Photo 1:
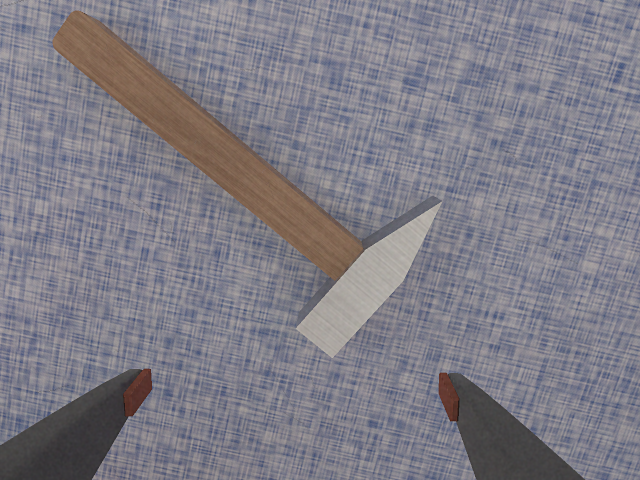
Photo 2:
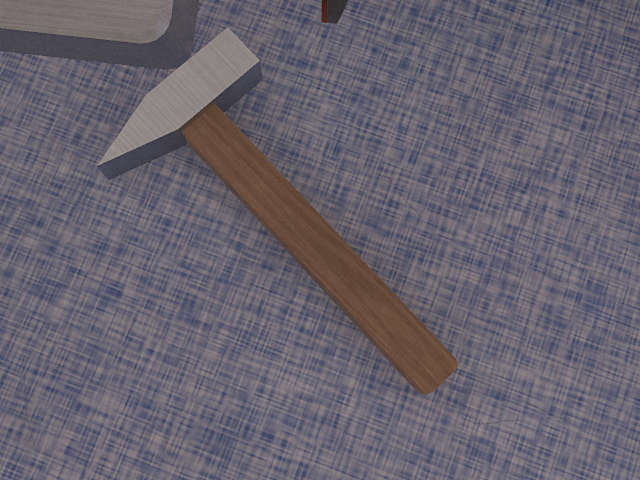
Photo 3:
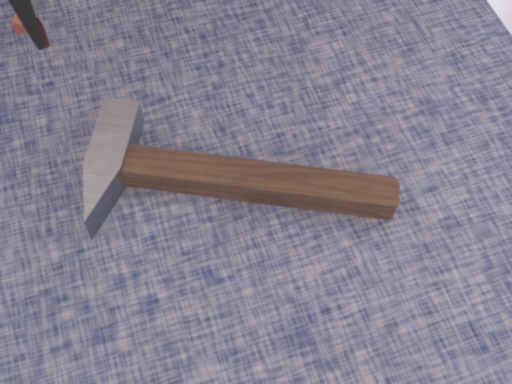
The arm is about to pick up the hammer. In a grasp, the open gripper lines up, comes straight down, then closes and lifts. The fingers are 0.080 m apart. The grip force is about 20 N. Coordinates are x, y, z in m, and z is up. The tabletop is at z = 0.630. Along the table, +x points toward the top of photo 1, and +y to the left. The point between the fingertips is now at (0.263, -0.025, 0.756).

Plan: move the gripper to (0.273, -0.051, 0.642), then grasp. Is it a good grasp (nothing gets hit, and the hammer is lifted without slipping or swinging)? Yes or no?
Yes

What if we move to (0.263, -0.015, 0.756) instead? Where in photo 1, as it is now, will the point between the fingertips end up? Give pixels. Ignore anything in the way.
(261, 380)

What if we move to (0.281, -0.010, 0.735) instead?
(250, 295)

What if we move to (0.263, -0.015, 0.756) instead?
(259, 380)

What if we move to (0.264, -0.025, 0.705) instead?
(304, 314)
